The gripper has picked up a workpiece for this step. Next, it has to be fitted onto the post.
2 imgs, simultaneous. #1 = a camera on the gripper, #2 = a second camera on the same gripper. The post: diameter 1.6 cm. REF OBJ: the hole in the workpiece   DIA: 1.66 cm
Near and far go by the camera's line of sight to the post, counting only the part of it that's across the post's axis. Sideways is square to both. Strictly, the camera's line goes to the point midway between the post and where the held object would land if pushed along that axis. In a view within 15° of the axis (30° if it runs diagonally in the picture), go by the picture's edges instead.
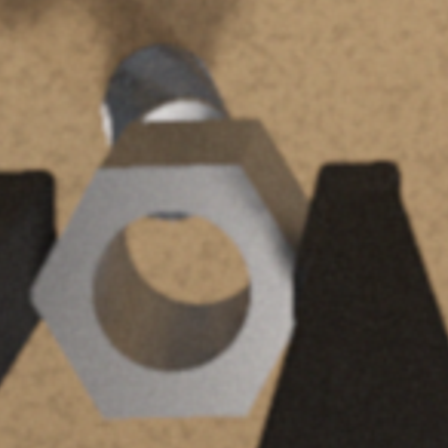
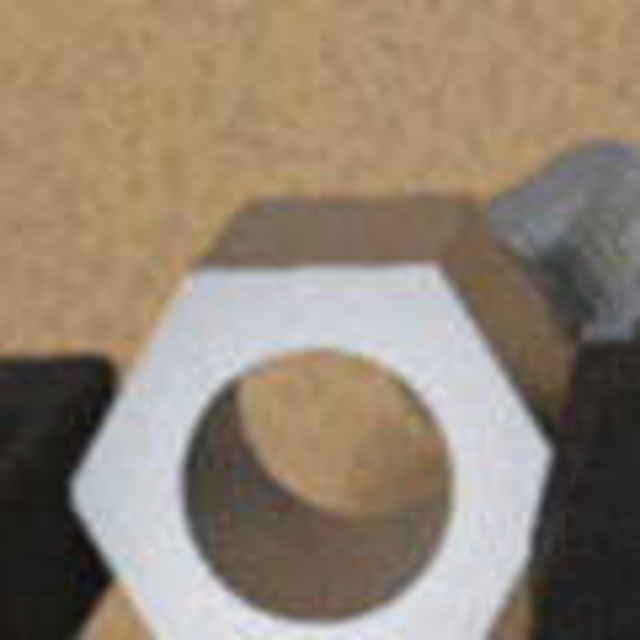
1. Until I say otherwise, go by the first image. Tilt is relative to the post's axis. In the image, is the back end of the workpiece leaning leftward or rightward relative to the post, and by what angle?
Leftward, 19.0°
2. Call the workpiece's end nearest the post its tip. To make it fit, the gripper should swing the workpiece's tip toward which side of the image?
Left
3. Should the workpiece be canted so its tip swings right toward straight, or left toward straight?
Left
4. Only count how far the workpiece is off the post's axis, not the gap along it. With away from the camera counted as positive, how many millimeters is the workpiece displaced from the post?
2.5 mm
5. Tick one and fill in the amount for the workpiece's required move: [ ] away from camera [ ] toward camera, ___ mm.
Toward camera, 2.5 mm
